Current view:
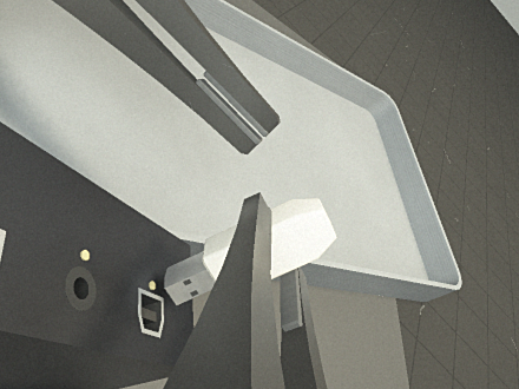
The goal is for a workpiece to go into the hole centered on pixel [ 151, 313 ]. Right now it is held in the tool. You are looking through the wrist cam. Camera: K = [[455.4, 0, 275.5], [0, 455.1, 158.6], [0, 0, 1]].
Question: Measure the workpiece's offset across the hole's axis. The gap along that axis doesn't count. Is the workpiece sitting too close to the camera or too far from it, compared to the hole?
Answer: Too far
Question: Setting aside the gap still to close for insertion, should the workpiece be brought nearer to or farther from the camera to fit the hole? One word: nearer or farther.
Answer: nearer
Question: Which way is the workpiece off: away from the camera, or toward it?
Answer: away
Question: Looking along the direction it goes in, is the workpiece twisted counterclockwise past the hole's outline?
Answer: No.
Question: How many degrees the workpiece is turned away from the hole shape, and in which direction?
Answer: 36° clockwise
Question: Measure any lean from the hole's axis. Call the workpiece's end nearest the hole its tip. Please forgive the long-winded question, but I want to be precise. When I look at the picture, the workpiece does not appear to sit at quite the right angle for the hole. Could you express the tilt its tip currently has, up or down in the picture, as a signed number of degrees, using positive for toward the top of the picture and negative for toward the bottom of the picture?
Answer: -9°
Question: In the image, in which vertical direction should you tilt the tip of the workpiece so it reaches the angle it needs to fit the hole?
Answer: Up
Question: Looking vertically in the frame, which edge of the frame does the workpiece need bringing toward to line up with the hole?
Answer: The bottom edge
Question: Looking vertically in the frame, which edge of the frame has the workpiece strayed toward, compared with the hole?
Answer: The top edge
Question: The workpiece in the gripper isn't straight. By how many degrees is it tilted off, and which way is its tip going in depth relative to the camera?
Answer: 6°, tip toward the camera
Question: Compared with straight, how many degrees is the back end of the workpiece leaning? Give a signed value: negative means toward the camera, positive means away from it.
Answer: +6°
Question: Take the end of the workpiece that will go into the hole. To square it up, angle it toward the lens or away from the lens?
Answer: Away from the lens
